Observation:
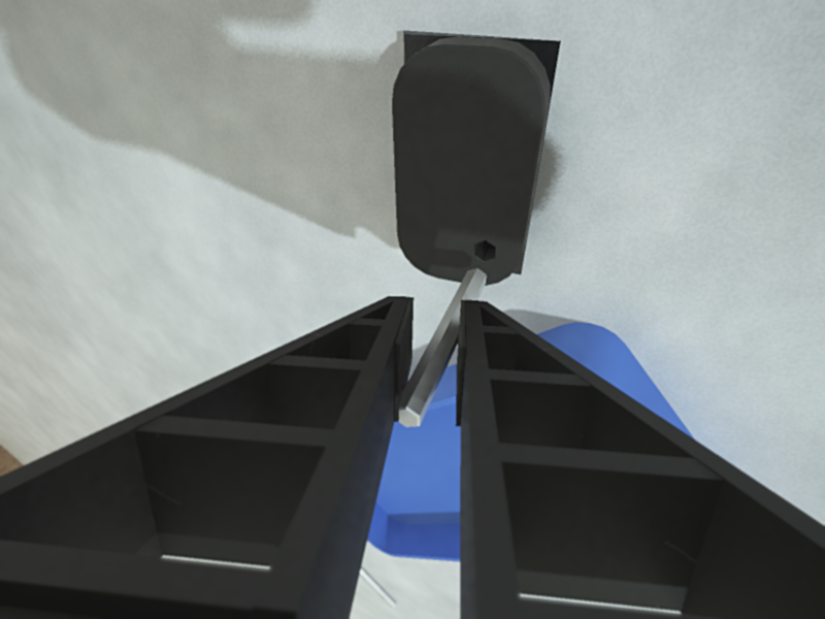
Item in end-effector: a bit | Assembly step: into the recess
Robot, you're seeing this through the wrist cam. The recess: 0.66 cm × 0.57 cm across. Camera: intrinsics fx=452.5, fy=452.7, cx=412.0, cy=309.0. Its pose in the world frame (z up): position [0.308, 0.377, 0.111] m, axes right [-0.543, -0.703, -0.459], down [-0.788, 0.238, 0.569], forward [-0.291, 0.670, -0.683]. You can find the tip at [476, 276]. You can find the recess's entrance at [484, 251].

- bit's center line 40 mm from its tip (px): [423, 383]
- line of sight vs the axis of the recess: 33°
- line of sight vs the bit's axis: 35°
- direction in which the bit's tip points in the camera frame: [0.36, -0.57, 0.74]
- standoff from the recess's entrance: 7 mm
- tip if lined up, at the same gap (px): [478, 266]
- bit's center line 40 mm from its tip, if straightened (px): [429, 389]
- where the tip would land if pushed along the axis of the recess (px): [483, 261]
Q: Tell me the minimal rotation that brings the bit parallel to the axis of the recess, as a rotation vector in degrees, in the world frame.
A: [0, -2, 0]
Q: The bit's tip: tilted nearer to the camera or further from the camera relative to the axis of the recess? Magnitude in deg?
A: further, 1°
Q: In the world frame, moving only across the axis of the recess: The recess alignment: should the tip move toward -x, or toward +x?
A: +x
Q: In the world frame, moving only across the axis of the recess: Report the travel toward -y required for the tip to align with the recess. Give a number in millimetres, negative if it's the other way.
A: +2
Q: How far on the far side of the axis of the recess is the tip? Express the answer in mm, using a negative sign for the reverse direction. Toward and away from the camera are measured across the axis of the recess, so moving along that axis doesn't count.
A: +3
